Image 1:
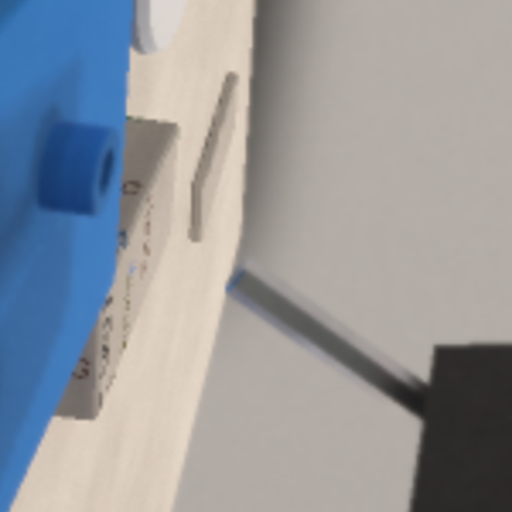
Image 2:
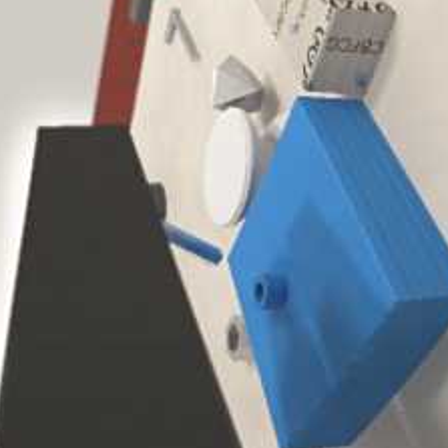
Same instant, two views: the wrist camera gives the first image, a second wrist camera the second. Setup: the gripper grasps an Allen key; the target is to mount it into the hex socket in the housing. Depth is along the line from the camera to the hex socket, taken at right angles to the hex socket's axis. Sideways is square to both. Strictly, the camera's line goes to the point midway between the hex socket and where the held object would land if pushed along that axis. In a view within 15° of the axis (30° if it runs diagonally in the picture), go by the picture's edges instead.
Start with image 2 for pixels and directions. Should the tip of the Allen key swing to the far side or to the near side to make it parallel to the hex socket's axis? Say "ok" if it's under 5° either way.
Near side
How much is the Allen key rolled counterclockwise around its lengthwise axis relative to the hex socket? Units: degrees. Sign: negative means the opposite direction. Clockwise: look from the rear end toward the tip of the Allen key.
0
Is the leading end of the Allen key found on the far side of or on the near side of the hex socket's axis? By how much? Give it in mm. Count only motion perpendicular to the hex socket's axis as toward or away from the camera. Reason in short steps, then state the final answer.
Image 2: tip at [216, 258], hex socket at [259, 291]
Image 1: tip at [236, 273], hex socket at [106, 172]
Let g be the gap along the axis, d the offset away from image 2's camera, and s the offset downward in image 2
s ≈ -7.6 mm
In image 2 it looks 9.3 mm out along the axis: 0.92 g + 0.4 d + 0.01 s = 9.3
In image 1 it looks 8.3 mm across the axis (down is positive): -0.99 d - 0.12 s = 8.3
Solving: g = 13.4 mm, d = -7.5 mm
Answer: Near side, 7.5 mm
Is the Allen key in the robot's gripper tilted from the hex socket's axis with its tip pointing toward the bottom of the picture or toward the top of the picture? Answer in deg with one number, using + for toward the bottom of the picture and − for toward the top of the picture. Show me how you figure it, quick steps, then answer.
Tip at [216, 258]
10 mm back along its center line: [185, 243]
If it were straight, that would be at [171, 257]
The difference has a component of 13.7 px toward the top of the picture
At about 4.67 px/mm, that's 13.7 / 4.67 = 2.9 mm
Its rear end leans asin(2.9 / 10) = 17° that way, so its tip points toward the bottom of the picture
Answer: 17
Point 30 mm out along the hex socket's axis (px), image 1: [410, 214]
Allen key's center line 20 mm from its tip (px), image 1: [386, 380]
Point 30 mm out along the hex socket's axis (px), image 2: [130, 290]
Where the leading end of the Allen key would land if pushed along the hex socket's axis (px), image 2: [273, 258]
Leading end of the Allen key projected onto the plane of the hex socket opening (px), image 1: [103, 256]
